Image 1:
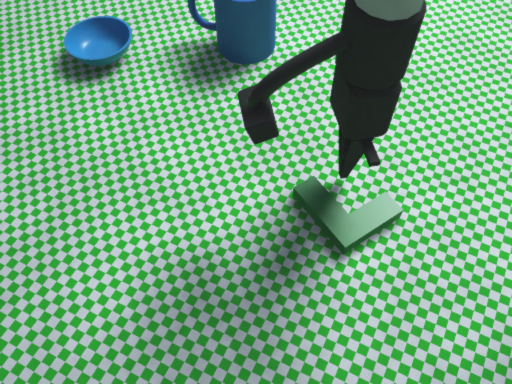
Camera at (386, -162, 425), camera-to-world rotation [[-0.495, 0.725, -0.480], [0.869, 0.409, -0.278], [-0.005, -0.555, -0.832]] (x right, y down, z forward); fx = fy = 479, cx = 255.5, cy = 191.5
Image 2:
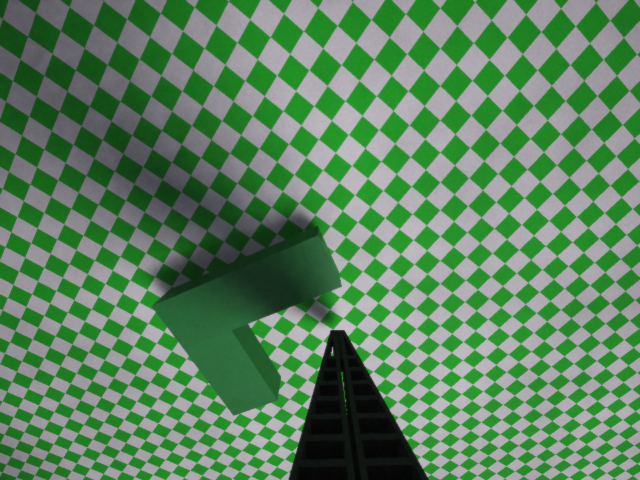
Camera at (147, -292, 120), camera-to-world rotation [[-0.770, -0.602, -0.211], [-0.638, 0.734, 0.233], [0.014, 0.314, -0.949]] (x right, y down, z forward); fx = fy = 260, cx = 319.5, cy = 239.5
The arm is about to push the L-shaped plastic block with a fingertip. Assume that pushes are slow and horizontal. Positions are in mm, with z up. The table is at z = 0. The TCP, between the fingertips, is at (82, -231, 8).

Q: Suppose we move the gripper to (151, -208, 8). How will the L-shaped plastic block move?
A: It slides, and turns counterclockwise by about 35° (seen from above).

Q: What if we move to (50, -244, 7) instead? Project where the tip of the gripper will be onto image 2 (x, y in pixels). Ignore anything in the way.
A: (398, 348)
